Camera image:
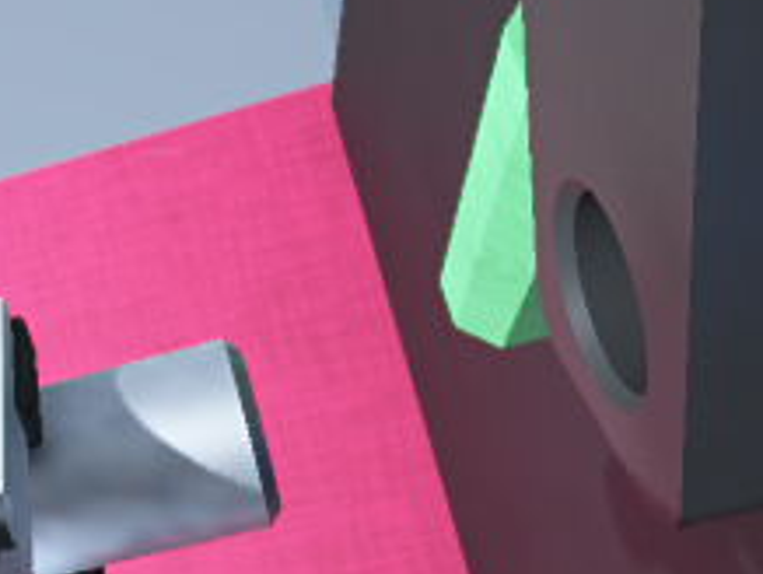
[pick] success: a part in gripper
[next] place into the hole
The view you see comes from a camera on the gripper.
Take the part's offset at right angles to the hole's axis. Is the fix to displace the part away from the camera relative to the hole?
Yes

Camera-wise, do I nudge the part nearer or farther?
farther

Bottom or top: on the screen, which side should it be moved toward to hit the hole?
top

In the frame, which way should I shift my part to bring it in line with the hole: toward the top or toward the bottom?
top
